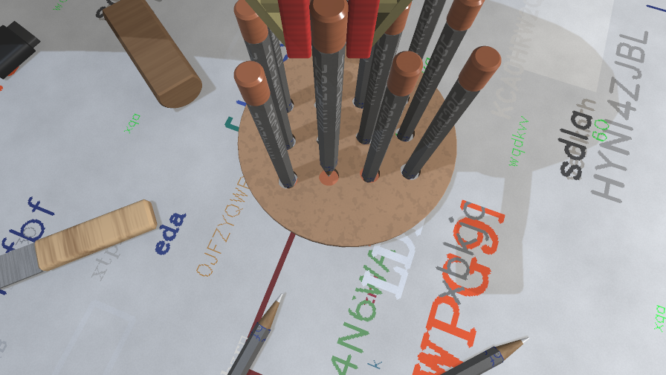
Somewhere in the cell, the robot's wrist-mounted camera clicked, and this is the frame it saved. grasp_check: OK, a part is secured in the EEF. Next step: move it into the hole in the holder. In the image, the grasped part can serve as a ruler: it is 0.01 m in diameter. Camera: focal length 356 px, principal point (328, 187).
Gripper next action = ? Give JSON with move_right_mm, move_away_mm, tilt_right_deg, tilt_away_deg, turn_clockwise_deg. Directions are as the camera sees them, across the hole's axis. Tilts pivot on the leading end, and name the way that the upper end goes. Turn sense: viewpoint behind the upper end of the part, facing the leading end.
{"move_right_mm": 0.0, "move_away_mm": 0.0, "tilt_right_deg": 0, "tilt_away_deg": 0, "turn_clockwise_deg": 0}
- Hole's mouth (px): (328, 176)
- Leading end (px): (328, 175)
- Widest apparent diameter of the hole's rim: 20 px
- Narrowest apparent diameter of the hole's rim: 19 px
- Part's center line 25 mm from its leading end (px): (328, 161)
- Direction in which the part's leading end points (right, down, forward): [0.00, 0.28, 0.96]
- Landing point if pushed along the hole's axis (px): (328, 176)
